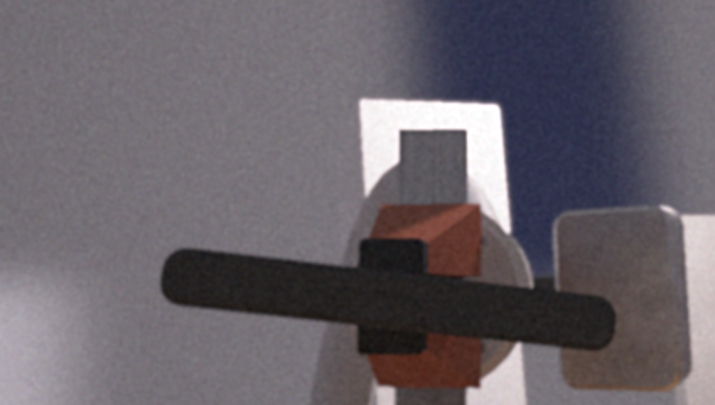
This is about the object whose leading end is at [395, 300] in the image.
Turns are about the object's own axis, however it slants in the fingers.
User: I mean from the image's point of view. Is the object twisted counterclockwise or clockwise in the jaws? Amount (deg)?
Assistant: 7° clockwise
